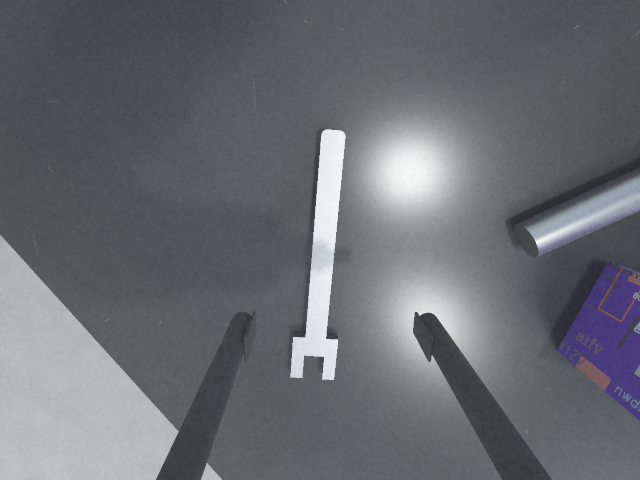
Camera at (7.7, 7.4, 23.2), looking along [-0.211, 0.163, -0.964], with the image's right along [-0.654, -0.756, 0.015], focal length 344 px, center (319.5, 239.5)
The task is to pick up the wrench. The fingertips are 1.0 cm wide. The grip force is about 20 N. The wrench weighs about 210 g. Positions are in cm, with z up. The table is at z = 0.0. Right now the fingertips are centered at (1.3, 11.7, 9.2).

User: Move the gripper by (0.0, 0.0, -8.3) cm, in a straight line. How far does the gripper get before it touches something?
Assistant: All the way

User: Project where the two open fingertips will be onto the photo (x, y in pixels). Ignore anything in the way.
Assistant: (276, 260) and (379, 261)

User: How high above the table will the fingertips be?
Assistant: 0.9 cm

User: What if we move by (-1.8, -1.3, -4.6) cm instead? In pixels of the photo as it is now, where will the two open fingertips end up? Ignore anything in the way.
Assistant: (306, 290) and (427, 291)

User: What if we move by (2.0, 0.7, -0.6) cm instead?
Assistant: (216, 294) and (371, 295)

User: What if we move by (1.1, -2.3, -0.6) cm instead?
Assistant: (277, 267) and (435, 268)

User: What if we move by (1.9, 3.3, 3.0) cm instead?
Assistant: (141, 380) and (334, 380)

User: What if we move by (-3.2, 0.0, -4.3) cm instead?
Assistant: (305, 321) and (425, 321)

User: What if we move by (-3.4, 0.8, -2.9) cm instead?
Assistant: (297, 345) and (424, 345)

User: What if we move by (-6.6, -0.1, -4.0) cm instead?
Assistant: (344, 362) and (461, 362)

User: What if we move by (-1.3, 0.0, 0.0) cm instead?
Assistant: (276, 340) and (430, 341)
